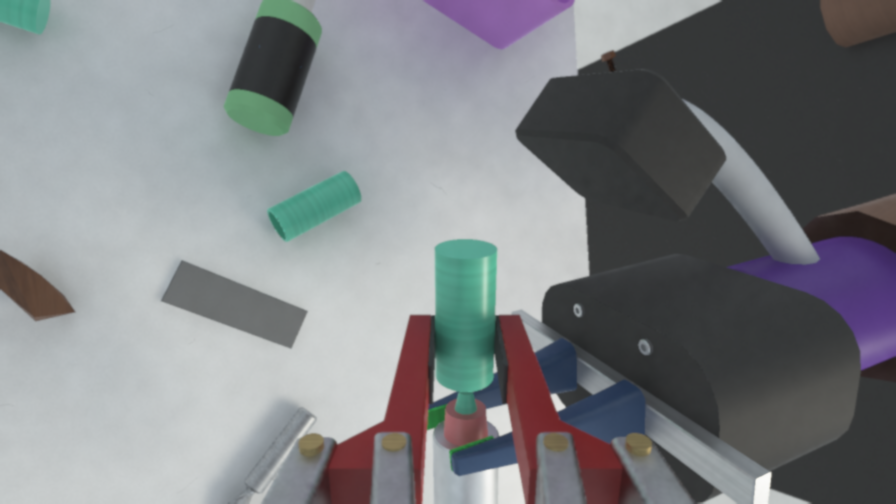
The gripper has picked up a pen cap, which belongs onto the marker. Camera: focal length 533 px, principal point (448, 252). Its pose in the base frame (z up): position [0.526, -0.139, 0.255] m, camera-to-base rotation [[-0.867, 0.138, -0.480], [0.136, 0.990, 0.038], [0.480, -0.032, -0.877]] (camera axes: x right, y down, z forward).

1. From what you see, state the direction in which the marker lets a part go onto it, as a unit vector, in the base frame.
[0.00, 0.97, -0.26]
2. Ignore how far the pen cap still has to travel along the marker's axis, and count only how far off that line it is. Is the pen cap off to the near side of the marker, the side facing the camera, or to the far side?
near
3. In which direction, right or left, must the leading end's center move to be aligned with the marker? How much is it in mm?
0.5 mm right
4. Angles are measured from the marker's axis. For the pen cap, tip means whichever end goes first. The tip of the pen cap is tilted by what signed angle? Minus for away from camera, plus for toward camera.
-4°
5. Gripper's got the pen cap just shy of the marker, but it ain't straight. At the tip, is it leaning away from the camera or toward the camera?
Away
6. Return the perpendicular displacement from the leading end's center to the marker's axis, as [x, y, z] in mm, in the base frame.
[-2.7, -0.9, -3.4]
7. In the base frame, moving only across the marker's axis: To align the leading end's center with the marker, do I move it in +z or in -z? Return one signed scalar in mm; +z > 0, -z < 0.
-3.4
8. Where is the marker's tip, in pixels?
(465, 391)
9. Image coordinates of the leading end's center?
(464, 376)
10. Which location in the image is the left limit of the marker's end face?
(459, 391)
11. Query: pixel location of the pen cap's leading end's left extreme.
(435, 375)
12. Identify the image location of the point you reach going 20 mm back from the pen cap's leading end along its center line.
(465, 314)
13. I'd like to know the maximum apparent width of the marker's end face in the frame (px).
14
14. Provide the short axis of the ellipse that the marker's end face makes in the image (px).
7
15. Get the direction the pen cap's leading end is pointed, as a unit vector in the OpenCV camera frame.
[0.00, 0.95, 0.33]
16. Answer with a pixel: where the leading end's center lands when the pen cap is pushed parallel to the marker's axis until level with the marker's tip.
(464, 399)
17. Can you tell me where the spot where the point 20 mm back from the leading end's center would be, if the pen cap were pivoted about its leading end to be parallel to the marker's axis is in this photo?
(464, 313)
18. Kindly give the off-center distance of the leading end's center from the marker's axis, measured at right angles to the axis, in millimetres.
4.4
